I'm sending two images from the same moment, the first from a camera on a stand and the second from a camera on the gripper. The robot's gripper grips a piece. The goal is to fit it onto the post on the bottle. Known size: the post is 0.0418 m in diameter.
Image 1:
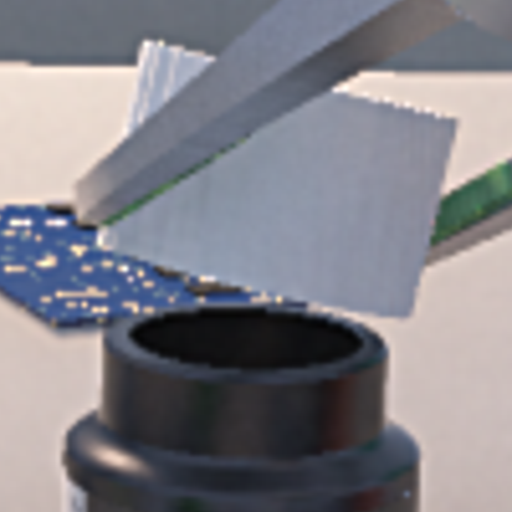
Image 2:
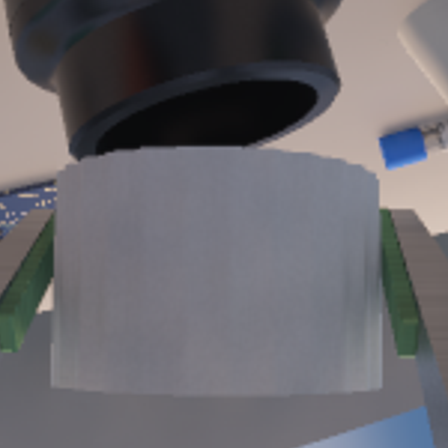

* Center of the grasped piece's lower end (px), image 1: (255, 279)
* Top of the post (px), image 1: (246, 337)
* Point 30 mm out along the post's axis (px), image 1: (252, 135)
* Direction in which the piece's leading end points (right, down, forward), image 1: [-0.24, 0.96, 0.11]
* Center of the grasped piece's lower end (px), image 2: (217, 183)
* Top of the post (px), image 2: (207, 126)
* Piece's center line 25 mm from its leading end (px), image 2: (216, 356)
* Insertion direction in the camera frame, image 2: [-0.26, -0.94, 0.21]
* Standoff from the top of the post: 8.9 mm
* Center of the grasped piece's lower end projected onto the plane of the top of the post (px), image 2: (203, 126)
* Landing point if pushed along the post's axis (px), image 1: (253, 338)
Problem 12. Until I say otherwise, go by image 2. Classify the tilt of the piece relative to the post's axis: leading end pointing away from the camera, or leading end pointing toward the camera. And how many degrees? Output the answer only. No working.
Toward, 2°
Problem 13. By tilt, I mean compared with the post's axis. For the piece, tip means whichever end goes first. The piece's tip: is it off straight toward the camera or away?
Toward, by 2°.
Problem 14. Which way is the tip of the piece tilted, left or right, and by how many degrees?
Right, 15 degrees
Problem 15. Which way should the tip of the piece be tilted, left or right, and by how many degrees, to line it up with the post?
Left, 15 degrees
